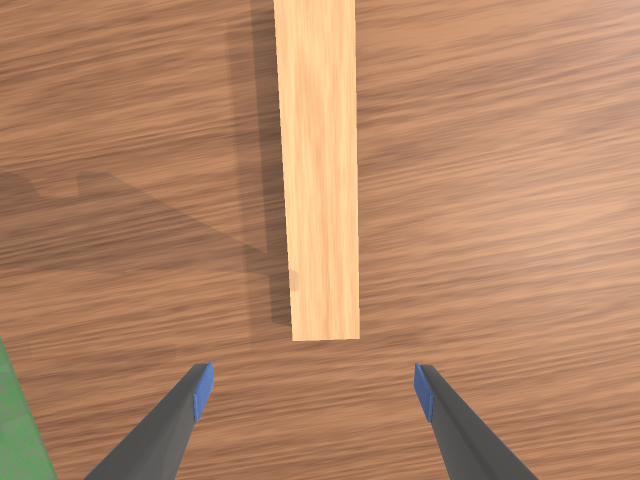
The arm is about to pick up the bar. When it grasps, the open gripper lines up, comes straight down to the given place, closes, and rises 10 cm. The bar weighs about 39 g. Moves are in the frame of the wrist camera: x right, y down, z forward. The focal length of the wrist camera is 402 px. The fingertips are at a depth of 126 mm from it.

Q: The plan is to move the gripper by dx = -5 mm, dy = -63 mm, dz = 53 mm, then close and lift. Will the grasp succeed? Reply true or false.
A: true

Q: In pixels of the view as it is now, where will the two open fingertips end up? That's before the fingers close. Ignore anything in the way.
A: (232, 192) and (374, 194)
